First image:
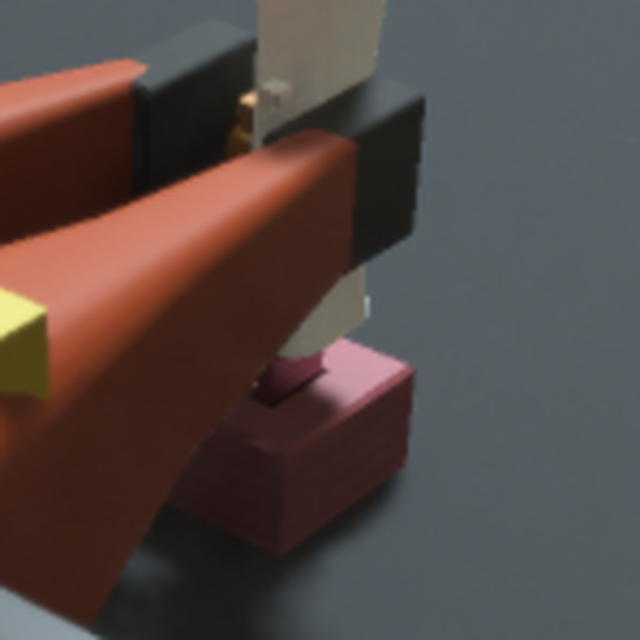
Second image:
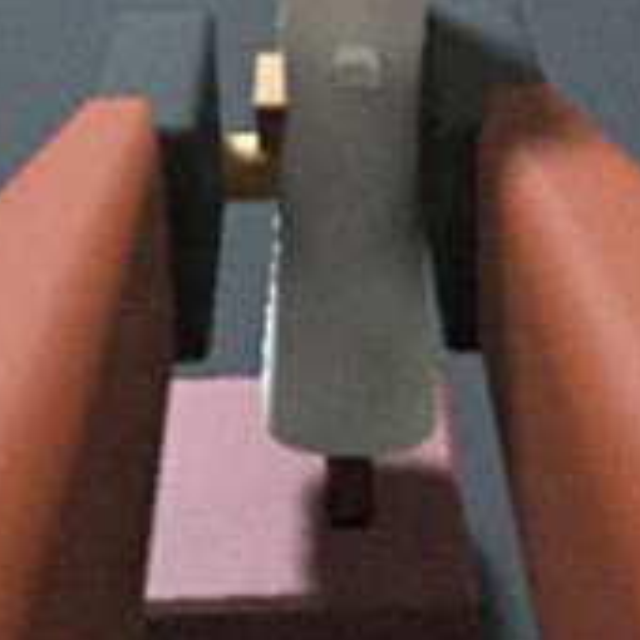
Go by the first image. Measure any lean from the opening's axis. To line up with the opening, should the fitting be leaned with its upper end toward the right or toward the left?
Its upper end should be leaned toward the left.
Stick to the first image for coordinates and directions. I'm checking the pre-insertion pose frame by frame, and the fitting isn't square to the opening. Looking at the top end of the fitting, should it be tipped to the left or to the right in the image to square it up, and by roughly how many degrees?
To the left, about 2°
